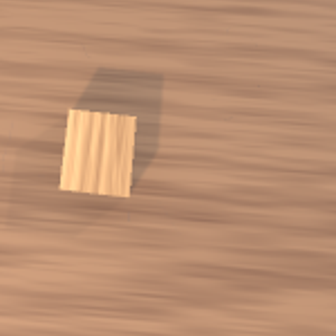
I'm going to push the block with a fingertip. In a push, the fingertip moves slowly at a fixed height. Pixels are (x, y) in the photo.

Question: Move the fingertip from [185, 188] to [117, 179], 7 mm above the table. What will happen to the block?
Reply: It slides, and turns clockwise by about 25° (seen from above).
